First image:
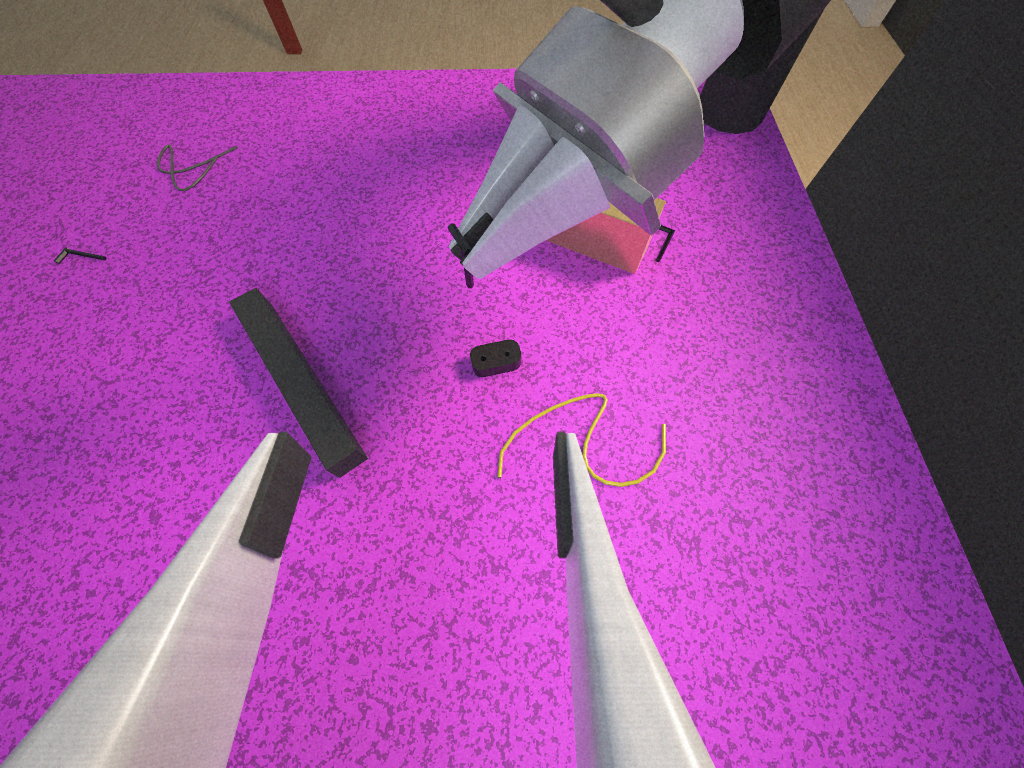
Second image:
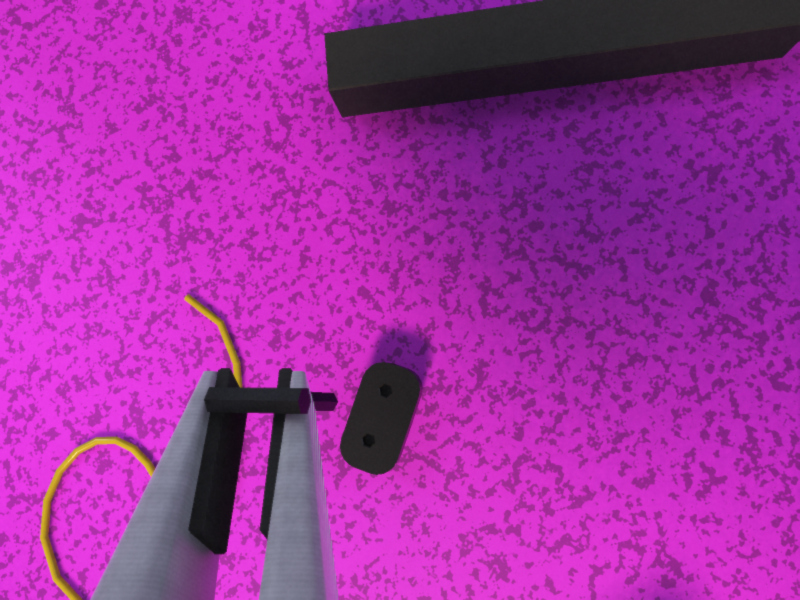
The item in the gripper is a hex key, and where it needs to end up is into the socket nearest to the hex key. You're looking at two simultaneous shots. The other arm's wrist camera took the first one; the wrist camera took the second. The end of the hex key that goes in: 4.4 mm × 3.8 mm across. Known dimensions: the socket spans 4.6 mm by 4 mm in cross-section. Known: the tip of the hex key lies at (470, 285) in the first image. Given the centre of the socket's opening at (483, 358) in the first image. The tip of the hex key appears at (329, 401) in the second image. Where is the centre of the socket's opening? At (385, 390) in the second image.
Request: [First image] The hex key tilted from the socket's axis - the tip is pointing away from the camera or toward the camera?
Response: Away
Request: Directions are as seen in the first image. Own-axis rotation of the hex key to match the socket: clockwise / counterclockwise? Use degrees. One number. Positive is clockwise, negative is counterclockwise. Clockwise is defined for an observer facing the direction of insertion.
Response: 19.0
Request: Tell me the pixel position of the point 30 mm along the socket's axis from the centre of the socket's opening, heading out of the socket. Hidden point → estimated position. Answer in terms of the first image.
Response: (480, 338)
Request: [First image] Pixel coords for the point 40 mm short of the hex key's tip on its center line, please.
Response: (465, 247)
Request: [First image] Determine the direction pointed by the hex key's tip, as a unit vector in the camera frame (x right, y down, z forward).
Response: [-0.06, 0.23, 0.97]
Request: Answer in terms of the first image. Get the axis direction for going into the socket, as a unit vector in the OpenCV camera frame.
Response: [0.00, 0.42, 0.91]
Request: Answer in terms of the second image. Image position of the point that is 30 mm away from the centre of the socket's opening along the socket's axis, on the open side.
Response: (372, 393)
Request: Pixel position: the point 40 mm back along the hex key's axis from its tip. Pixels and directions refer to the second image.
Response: (221, 399)
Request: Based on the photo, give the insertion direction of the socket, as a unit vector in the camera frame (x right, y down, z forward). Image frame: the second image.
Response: [0.12, 0.12, 0.99]
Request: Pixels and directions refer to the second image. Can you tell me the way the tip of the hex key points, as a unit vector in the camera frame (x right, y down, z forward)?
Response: [0.31, 0.17, 0.94]
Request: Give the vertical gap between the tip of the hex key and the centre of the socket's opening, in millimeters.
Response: 89 mm
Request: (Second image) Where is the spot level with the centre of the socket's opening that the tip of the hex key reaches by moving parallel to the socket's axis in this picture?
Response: (386, 388)
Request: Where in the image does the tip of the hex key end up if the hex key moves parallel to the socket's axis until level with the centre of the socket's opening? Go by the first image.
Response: (482, 358)
